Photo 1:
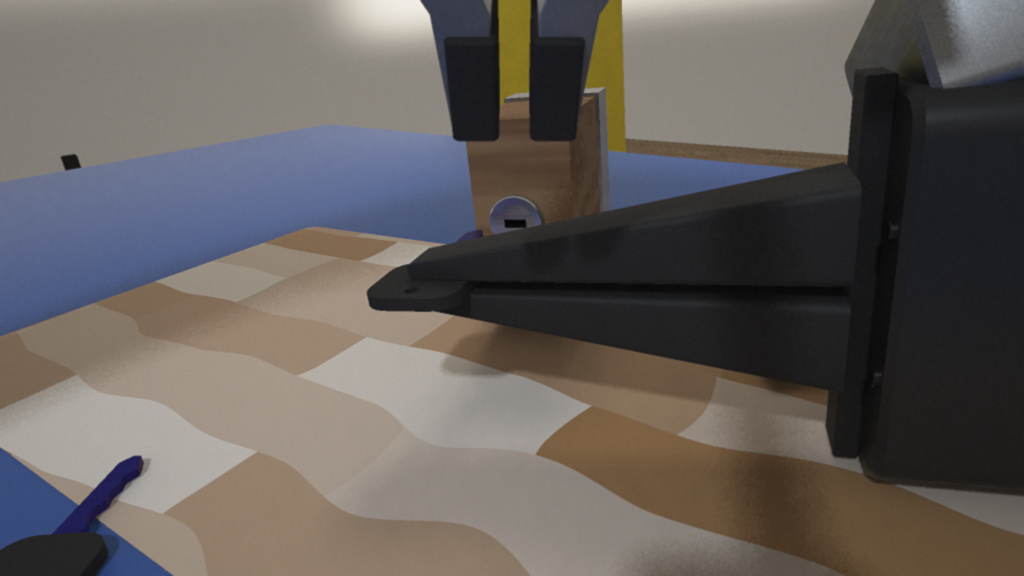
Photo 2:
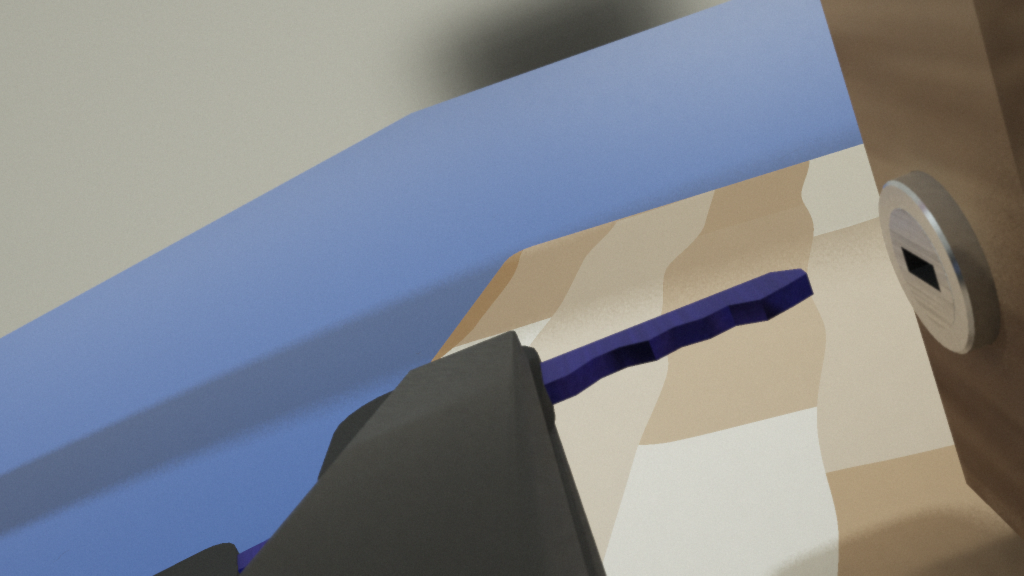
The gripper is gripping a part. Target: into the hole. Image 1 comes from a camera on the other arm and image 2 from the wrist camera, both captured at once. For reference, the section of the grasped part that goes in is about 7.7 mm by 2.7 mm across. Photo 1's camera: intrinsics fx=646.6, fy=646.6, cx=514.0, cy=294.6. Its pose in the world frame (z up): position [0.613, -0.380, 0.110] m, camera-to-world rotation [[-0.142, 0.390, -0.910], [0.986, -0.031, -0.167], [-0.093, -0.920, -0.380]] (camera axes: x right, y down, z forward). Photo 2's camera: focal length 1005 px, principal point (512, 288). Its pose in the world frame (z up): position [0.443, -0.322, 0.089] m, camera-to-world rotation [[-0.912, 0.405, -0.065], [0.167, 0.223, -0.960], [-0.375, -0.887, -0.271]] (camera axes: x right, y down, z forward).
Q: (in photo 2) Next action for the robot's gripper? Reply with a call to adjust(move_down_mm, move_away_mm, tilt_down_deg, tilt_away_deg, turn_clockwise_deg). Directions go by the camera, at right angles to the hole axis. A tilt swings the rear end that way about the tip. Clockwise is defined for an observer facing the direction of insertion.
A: adjust(3.2, -9.7, 0, 0, 1)
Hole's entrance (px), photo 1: (515, 223)
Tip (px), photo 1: (479, 233)
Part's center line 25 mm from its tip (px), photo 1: (453, 258)
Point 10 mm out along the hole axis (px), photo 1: (507, 232)
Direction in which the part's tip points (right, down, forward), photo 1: [0.28, -0.39, 0.88]
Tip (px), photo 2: (807, 281)
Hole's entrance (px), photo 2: (920, 268)
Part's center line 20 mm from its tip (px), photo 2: (645, 344)
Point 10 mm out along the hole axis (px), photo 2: (830, 303)
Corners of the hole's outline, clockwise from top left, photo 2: (901, 246), (933, 265), (941, 292), (908, 271)
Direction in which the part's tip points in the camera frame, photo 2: [0.93, -0.37, -0.07]
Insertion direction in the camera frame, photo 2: [0.93, -0.37, -0.07]
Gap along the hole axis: 9.4 mm
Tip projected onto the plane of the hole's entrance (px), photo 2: (884, 251)
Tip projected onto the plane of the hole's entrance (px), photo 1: (488, 225)
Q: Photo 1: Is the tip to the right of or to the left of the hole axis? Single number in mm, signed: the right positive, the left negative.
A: -10.1
